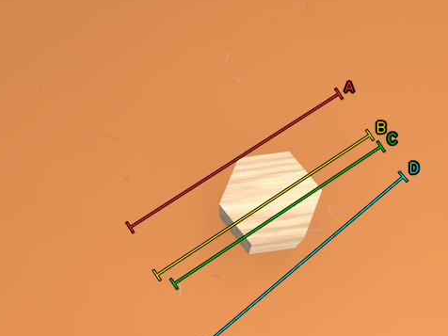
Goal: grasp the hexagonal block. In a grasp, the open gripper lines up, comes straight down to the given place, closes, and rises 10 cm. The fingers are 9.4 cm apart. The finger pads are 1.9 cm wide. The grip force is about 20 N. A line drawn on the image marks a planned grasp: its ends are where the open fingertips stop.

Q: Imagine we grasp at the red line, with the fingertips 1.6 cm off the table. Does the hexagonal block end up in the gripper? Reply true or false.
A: false
